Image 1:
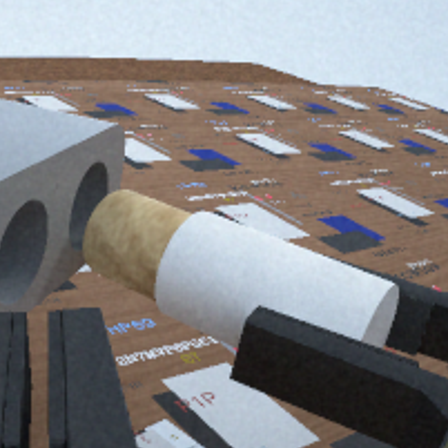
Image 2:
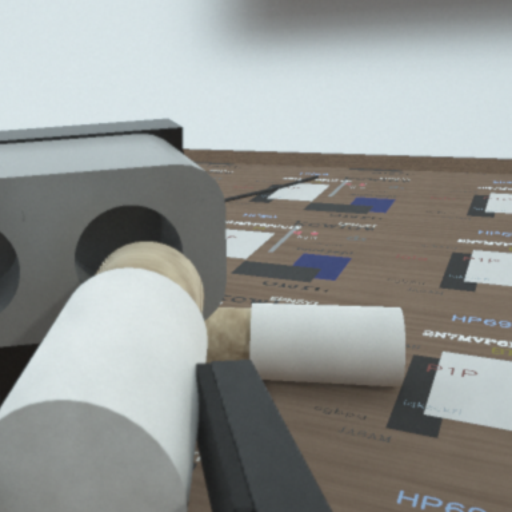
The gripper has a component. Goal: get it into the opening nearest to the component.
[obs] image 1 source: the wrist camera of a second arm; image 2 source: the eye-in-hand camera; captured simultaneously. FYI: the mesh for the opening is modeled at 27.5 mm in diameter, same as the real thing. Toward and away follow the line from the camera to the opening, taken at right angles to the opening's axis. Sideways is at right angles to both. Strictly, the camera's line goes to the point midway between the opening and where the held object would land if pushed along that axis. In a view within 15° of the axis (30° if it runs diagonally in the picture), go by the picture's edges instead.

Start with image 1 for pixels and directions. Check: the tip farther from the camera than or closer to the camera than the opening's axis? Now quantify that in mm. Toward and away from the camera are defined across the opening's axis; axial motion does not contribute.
farther, 6.1 mm
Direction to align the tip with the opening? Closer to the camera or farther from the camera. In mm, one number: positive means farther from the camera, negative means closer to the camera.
-6.1
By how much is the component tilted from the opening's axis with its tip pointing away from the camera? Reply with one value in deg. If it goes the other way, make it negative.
16
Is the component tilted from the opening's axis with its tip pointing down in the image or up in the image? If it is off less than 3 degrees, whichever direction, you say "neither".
up
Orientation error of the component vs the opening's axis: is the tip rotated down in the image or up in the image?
up
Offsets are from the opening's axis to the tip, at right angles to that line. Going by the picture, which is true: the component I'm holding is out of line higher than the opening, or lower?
lower
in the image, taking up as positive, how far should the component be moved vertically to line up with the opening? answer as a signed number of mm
+5.3 mm
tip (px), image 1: (110, 230)
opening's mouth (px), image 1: (89, 206)
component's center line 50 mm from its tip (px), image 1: (253, 291)
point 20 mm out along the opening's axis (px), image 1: (152, 223)
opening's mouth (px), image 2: (129, 258)
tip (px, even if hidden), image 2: (148, 293)
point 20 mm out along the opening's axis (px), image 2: (142, 284)
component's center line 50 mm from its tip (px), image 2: (115, 385)
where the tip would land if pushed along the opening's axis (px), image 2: (144, 284)
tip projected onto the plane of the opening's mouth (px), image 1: (91, 225)
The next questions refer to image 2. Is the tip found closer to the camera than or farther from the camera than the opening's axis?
farther
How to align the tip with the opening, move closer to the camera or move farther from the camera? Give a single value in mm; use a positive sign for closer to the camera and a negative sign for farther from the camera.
8.0
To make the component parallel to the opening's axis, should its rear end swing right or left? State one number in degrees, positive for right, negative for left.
15
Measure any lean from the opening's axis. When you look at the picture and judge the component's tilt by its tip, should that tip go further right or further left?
The tip should go further left.
